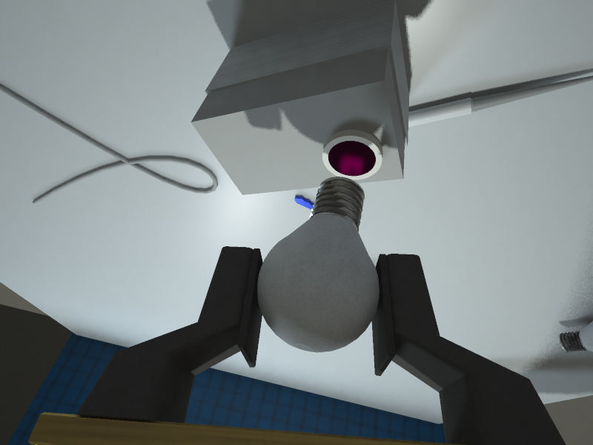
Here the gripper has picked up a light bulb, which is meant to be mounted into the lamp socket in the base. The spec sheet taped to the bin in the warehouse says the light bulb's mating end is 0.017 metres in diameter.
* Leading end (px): (341, 192)
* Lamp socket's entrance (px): (351, 159)
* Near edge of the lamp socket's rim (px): (354, 141)
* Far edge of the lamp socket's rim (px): (348, 175)
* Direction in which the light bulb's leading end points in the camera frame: [0.26, -0.78, 0.56]
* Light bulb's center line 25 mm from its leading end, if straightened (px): (331, 251)
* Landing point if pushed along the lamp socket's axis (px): (347, 158)
